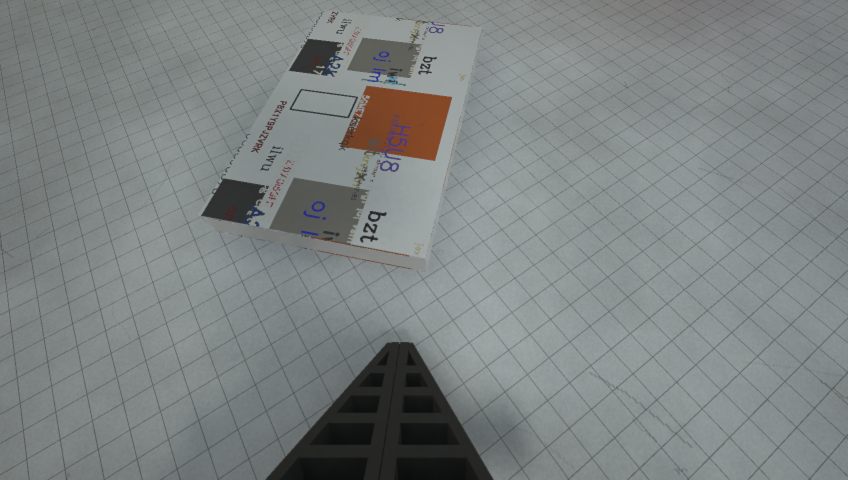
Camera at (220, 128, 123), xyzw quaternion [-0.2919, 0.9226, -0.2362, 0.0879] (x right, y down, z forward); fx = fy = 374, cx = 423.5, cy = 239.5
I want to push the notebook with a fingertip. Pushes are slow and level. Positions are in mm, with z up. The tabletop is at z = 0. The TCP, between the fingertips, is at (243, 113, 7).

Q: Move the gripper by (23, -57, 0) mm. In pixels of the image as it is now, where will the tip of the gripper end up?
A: (441, 192)

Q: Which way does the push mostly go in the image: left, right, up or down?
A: up

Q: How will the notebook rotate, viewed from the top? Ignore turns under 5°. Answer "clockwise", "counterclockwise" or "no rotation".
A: counterclockwise

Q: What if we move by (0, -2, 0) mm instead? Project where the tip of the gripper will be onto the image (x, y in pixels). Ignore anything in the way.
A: (404, 346)

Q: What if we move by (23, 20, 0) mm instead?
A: (299, 362)

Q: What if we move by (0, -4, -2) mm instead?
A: (409, 341)
